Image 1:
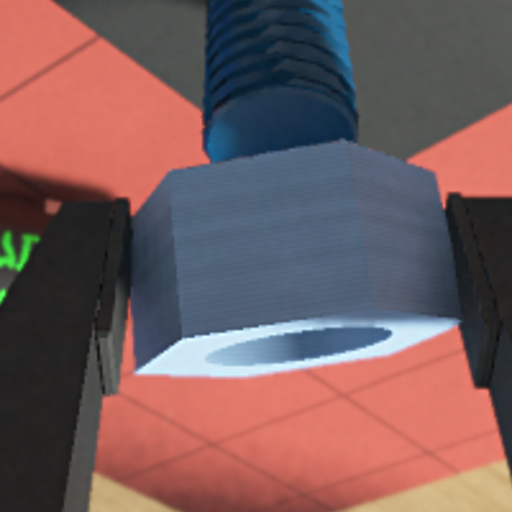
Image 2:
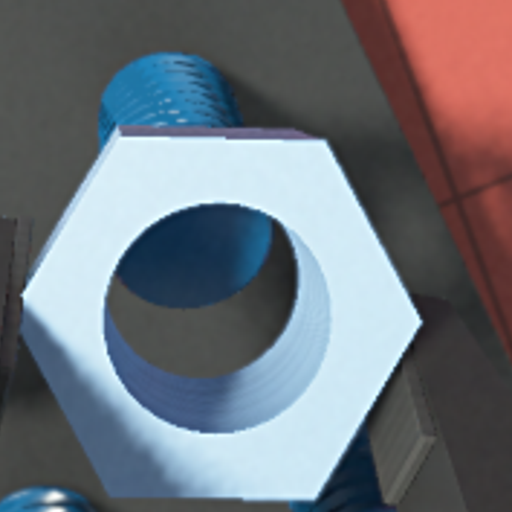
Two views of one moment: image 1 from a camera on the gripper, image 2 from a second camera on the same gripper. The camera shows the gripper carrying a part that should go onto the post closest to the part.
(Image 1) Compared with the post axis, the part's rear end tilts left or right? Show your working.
Leading end at (277, 197)
20 mm back along its center line: (298, 344)
If it were straight, that would be at (284, 325)
The difference has a component of 13.5 px right
At about 7.81 px/mm, that's 13.5 / 7.81 = 1.7 mm
Its rear end leans asin(1.7 / 20) = 5° that way, so its leading end points left
=> right
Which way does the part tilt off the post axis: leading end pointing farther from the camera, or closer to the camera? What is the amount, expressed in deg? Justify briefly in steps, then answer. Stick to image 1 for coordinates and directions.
If it were straight, the part would be seen about 52° from end-on
It's seen about 73° from end-on
Its rear end leans 73 - 52 = 21° farther from the camera, so its leading end points closer to the camera
=> closer, 21°
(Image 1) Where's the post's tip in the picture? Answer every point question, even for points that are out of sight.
(281, 145)
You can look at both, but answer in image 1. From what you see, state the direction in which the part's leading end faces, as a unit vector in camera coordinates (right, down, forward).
[-0.12, -0.88, 0.46]
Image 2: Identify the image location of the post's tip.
(188, 239)
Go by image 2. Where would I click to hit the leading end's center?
(202, 279)
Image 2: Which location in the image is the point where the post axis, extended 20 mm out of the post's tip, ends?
(203, 327)
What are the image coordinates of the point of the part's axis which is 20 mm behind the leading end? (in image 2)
(217, 317)
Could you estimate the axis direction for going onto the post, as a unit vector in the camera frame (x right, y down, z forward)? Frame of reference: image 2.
[-0.07, -0.36, 0.93]
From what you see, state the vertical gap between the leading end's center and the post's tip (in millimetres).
9.6 mm
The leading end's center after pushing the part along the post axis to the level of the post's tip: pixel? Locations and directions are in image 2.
(194, 240)
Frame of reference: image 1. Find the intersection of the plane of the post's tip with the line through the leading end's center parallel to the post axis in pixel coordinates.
(275, 145)
